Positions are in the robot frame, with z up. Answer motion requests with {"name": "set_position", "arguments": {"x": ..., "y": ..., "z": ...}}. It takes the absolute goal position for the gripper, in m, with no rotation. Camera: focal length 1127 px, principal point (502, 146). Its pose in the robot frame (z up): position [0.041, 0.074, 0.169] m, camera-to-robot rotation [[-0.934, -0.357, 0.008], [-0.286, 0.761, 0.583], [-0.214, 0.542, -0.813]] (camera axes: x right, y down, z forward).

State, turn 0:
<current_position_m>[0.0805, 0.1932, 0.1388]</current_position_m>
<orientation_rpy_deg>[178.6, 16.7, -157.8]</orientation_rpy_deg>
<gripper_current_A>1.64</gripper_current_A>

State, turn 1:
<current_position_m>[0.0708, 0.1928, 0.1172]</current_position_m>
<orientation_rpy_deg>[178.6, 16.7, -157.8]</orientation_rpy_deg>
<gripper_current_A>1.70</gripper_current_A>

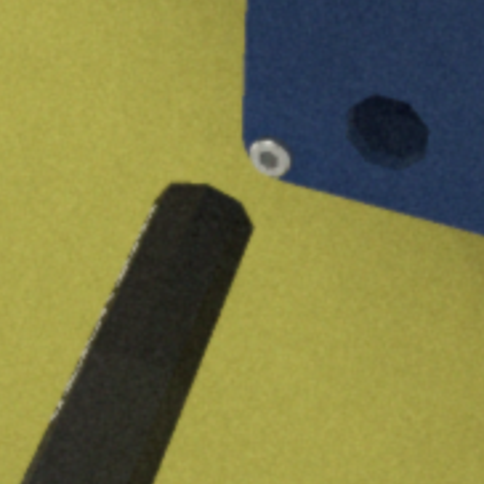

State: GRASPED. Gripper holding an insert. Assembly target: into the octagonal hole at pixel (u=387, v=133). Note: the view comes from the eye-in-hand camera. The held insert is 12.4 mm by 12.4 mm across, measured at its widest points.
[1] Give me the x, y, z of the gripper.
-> [0.0708, 0.1928, 0.1172]

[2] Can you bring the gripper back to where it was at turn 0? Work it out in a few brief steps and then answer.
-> Now at [0.0708, 0.1928, 0.1172]
Move by [0.0097, 0.0004, 0.0216]
x: 0.0708 + 0.0097 = 0.0805
y: 0.1928 + 0.0004 = 0.1932
z: 0.1172 + 0.0216 = 0.1388
Answer: {"name": "set_position", "arguments": {"x": 0.0805, "y": 0.1932, "z": 0.1388}}

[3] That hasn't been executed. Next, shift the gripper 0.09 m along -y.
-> {"name": "set_position", "arguments": {"x": 0.0708, "y": 0.1028, "z": 0.1172}}

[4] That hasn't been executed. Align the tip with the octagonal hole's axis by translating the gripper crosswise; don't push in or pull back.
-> {"name": "set_position", "arguments": {"x": 0.0544, "y": 0.1905, "z": 0.1172}}
